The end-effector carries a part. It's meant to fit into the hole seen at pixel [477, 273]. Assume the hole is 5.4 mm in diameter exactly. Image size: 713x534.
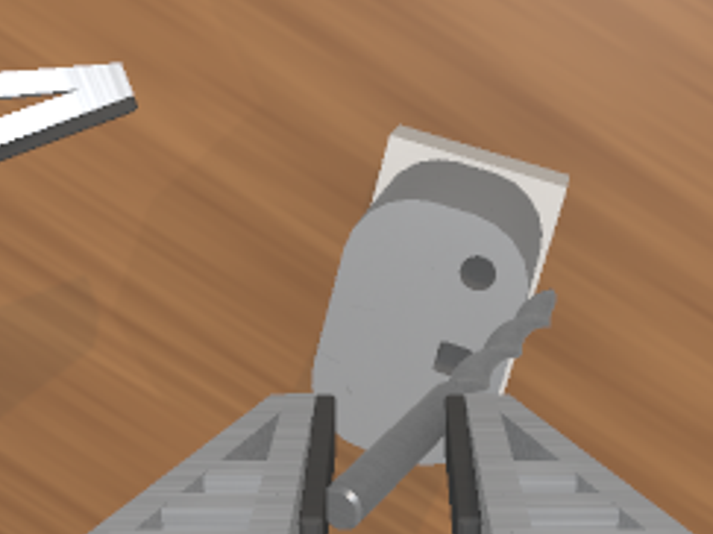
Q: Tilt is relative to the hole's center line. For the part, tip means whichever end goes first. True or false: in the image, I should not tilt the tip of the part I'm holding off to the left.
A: False
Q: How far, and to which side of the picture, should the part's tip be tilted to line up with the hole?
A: 13° to the left
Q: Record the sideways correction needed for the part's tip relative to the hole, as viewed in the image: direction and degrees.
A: Left, 13°
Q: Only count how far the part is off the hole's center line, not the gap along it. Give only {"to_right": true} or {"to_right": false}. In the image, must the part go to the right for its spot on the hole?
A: {"to_right": false}
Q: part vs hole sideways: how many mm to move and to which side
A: 10.7 mm, left
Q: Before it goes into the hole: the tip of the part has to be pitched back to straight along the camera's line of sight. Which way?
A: Away from the lens
